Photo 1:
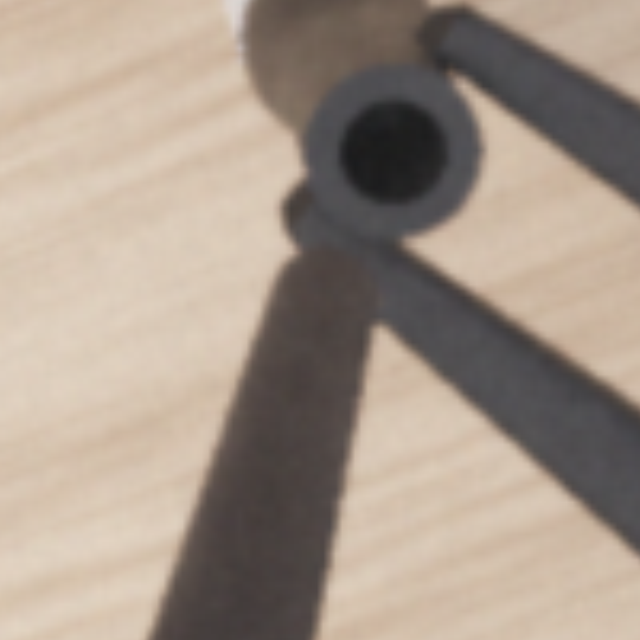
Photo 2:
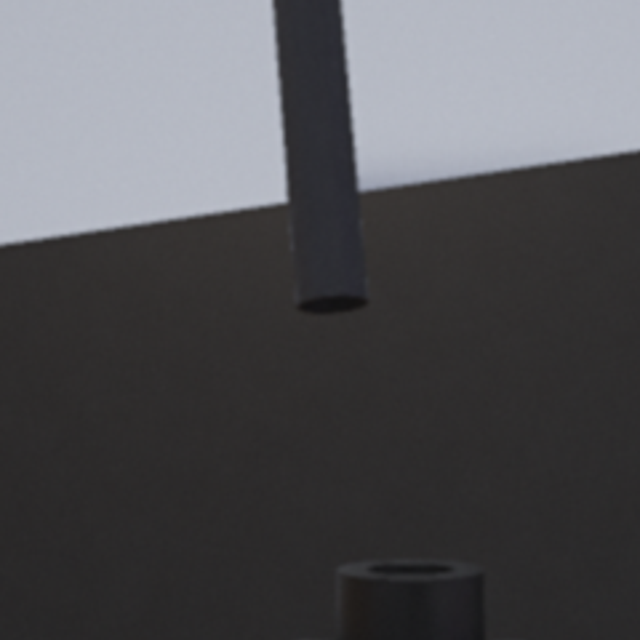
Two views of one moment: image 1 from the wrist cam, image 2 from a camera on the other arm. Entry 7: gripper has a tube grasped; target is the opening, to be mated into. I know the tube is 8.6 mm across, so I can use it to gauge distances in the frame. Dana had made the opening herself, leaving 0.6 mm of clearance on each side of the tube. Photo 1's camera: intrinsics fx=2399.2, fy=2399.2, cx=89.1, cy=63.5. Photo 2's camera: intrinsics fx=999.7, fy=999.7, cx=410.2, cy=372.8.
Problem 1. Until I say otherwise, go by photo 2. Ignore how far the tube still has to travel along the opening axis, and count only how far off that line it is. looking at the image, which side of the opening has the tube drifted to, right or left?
left

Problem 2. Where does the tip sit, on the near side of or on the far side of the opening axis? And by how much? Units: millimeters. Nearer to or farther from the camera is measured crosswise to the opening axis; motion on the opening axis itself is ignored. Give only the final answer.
Far side, 4.1 mm

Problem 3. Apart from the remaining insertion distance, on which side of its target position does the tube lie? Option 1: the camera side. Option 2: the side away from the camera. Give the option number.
2

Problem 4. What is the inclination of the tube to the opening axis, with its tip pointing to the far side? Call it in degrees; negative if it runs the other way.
-7

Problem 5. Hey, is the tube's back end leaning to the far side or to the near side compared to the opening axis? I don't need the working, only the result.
Far side
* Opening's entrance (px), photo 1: (393, 152)
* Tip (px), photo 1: (324, 299)
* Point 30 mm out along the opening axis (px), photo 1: (434, 237)
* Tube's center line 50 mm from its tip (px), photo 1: (259, 540)
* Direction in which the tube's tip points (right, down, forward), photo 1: [0.17, -0.19, 0.97]
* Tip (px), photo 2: (332, 305)
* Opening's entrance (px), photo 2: (410, 569)
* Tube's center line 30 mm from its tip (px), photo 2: (312, 67)
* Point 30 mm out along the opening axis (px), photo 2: (410, 301)
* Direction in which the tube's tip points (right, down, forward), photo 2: [0.10, 0.98, -0.18]
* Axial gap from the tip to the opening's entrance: 30.1 mm
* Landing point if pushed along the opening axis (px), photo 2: (331, 564)
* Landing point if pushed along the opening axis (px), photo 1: (298, 206)
